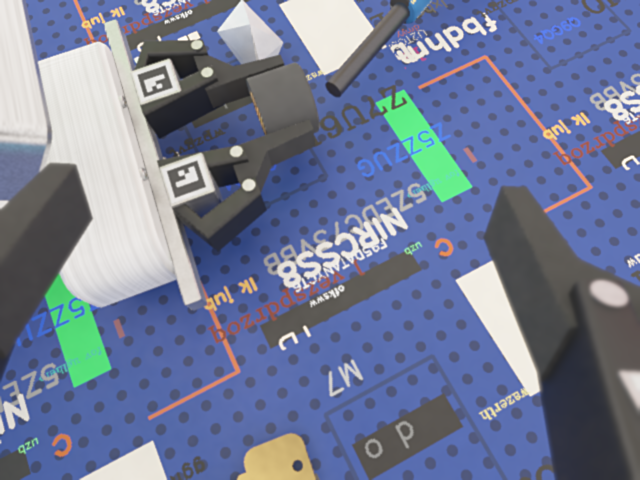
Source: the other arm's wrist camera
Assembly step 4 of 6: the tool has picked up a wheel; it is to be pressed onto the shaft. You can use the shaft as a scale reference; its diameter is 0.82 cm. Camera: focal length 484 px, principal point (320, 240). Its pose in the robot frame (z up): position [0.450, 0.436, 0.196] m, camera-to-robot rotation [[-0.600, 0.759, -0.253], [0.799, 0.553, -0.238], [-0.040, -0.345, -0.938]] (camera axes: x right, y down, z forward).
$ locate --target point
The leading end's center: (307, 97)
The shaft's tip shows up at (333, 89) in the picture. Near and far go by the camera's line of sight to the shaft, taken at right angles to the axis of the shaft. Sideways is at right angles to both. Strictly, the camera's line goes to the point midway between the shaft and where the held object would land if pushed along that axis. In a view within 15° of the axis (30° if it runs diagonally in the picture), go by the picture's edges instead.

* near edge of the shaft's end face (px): (336, 86)
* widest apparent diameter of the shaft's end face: 20 px
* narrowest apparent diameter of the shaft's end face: 10 px
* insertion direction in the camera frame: [0.60, -0.76, 0.25]
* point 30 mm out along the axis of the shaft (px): (288, 140)
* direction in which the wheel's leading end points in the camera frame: [0.93, -0.35, 0.08]
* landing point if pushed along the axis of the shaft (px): (321, 81)
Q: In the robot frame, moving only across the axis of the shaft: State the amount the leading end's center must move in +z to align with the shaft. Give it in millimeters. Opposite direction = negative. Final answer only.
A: -0.8
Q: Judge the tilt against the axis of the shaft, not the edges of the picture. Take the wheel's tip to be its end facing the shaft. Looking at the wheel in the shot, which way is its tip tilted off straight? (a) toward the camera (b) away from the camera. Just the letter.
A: a
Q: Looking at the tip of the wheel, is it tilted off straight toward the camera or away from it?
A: Toward
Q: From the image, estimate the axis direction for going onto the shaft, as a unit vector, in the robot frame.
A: [-1.00, 0.00, 0.00]
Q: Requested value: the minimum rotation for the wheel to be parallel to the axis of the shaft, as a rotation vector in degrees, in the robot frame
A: [0, 0, 32]
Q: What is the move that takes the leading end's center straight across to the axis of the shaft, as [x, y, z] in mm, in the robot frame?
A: [0.0, 5.9, -0.8]
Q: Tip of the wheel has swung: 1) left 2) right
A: 2
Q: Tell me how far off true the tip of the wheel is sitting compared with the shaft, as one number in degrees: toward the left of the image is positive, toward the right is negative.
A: -28.4°
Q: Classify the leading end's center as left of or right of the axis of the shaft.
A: left
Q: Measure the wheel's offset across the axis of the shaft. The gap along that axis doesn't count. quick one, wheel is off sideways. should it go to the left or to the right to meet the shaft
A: to the right
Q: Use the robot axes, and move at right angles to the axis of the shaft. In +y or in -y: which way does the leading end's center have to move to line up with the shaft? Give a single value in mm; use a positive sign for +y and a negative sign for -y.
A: 5.9
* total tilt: 32.1 degrees
